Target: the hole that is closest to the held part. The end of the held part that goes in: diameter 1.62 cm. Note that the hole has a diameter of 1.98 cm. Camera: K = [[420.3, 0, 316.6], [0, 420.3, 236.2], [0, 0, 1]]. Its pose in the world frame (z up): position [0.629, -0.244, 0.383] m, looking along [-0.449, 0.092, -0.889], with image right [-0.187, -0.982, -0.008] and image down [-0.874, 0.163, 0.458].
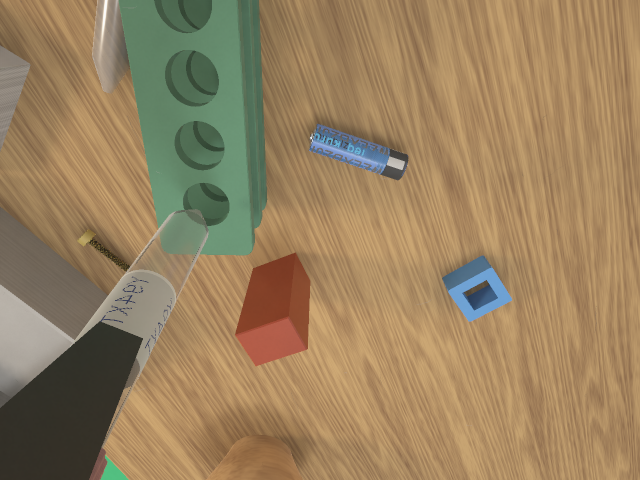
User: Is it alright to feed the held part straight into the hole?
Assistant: Yes. It's lined up and straight, so push it straight in.
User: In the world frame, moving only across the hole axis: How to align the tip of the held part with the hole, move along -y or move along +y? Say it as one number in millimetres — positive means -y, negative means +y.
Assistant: 1.1
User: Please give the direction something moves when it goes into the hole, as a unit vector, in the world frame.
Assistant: [0.00, 0.00, -1.00]
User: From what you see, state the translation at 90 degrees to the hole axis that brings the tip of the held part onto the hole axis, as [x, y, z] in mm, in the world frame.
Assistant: [-0.9, -1.1, 0.0]
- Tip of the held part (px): [196, 213]
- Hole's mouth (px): [206, 204]
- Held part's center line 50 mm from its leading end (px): [153, 284]
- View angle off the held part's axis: 29 deg
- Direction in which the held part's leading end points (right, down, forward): [0.00, -0.46, 0.89]
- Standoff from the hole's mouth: 10.9 mm
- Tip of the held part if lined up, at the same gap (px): [199, 215]
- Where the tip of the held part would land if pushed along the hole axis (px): [203, 203]
